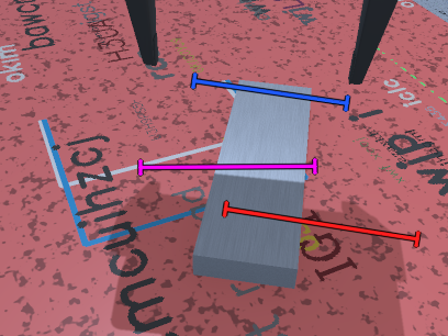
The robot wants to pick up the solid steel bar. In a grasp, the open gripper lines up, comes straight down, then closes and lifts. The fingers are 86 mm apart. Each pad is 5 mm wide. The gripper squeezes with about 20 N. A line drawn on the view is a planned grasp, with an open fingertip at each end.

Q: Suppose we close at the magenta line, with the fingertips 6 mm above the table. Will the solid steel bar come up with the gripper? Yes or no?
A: Yes
